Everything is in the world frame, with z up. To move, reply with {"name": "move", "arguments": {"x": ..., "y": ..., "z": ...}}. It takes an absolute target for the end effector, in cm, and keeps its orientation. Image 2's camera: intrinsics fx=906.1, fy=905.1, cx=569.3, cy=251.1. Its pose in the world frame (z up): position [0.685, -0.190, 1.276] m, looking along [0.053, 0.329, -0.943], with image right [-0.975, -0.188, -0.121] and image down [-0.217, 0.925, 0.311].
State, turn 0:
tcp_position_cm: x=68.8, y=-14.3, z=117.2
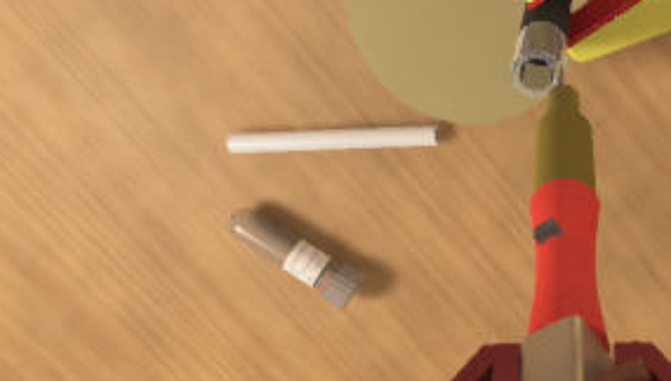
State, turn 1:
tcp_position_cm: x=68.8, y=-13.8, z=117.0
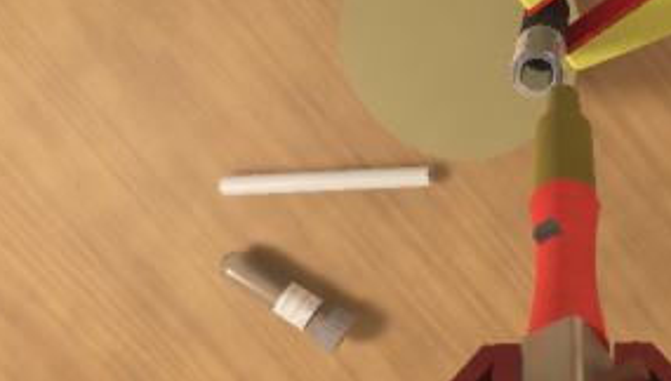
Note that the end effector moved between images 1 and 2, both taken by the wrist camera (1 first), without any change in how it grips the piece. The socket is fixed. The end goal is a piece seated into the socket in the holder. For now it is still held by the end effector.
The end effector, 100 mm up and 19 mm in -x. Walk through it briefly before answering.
Now at x=68.8, y=-13.8, z=117.0
Move by x=-1.9, y=0.0, z=10.0
x: 68.8 - 1.9 = 66.9
y: -13.8 + 0.0 = -13.8
z: 117.0 + 10.0 = 127.0
Answer: {"name": "move", "arguments": {"x": 66.9, "y": -13.8, "z": 127.0}}

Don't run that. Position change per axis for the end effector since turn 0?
x=0.0, y=0.5, z=-0.2
